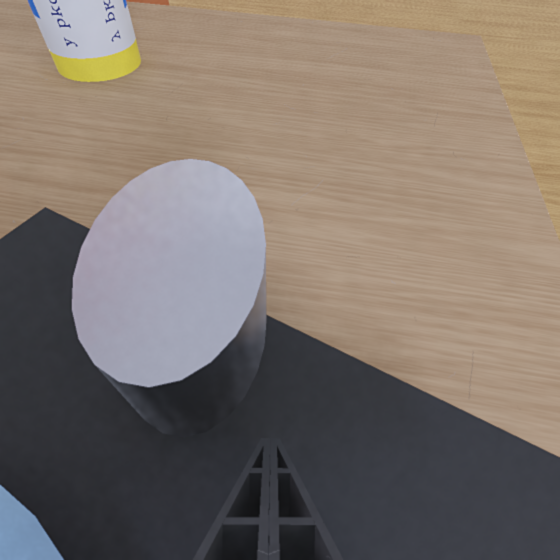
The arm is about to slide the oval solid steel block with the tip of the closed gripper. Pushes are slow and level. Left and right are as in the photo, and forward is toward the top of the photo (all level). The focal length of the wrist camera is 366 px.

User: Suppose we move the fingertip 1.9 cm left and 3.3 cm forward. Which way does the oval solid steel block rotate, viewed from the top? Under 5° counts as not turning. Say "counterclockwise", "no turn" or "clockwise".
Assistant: no turn
